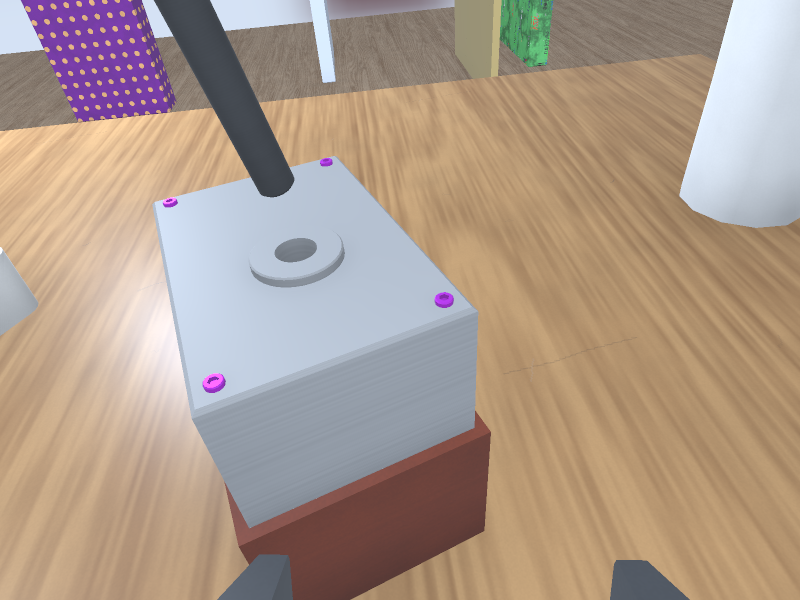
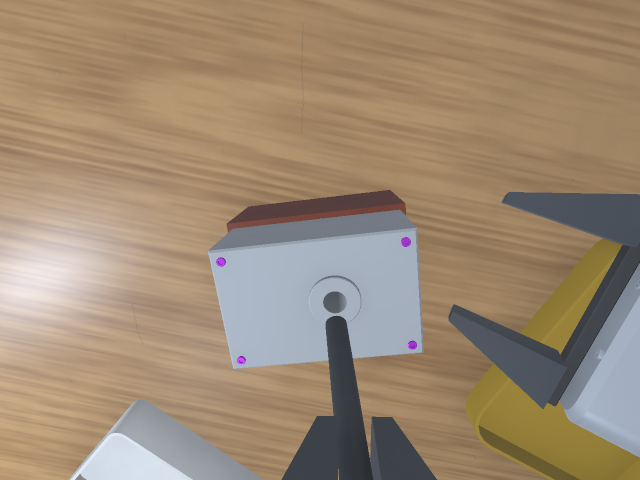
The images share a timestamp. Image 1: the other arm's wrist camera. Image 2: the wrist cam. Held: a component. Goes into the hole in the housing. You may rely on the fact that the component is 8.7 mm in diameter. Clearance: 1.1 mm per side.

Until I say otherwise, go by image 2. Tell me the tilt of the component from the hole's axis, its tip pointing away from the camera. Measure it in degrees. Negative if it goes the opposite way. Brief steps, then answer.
If it were straight, the component would be seen about 28° from end-on
It's seen about 41° from end-on
Its back end leans 41 - 28 = 13° away from the camera, so its tip points toward the camera
=> -13
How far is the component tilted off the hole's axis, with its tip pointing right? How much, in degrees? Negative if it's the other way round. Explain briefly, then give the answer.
Tip at x=335, y=322
50 mm back along its center line: x=351, y=440
If it were straight, that would be at x=337, y=412
The difference has a component of 13.9 px right
At about 3.61 px/mm, that's 13.9 / 3.61 = 3.9 mm
Its back end leans asin(3.9 / 50) = 4° that way, so its tip points left
=> -4
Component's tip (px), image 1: x=278, y=187
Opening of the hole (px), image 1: x=295, y=249
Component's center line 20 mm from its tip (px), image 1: x=238, y=109
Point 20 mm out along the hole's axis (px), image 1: x=278, y=177
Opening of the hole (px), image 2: x=335, y=302
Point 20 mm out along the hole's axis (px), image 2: x=335, y=324
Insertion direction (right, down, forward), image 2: [0.04, -0.27, 0.96]
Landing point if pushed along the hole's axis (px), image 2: x=335, y=303
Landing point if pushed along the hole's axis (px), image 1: x=293, y=250
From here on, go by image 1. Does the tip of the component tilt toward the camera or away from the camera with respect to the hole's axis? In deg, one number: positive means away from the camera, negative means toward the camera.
5
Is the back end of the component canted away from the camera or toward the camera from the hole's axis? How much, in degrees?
5 degrees toward
